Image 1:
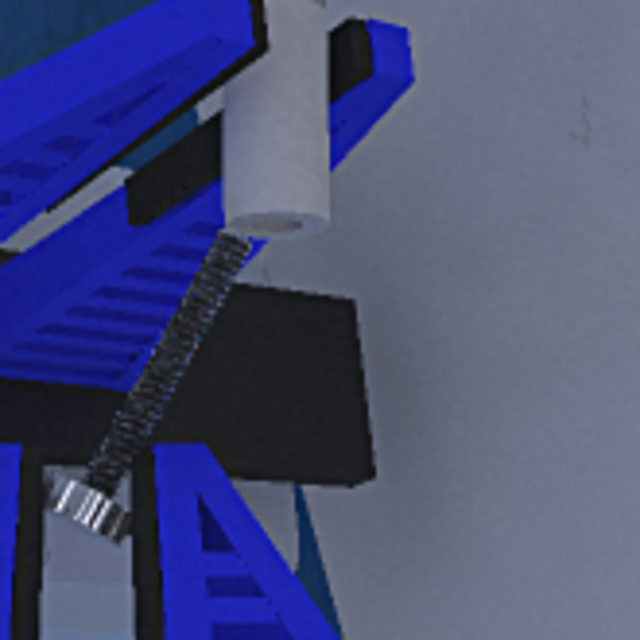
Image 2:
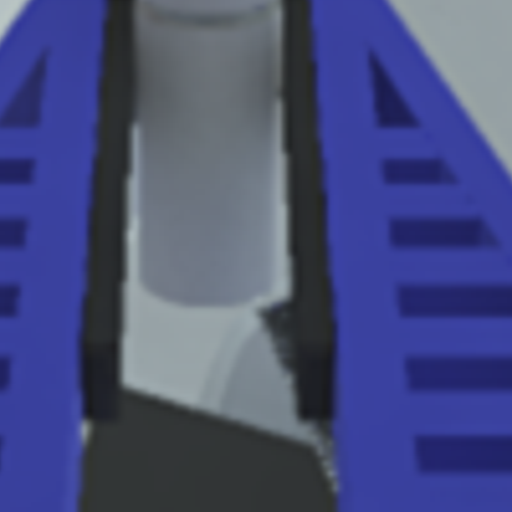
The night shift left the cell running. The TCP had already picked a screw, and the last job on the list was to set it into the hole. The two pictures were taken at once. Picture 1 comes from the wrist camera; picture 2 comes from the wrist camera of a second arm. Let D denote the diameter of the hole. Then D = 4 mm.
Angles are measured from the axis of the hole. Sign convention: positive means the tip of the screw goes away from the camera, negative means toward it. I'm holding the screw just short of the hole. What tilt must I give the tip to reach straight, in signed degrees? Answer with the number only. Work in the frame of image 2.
-15
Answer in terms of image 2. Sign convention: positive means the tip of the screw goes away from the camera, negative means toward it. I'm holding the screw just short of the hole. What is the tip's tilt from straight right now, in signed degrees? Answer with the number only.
15
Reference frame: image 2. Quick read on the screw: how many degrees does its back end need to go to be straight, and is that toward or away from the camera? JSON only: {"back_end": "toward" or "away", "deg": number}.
{"back_end": "away", "deg": 15}
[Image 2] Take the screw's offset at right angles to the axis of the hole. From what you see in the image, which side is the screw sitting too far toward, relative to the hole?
The right
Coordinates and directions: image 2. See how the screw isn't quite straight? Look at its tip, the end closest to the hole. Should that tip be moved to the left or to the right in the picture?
Right
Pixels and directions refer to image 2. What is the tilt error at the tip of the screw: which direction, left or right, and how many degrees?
Left, 24°
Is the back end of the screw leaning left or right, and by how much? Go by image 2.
Right, 24°
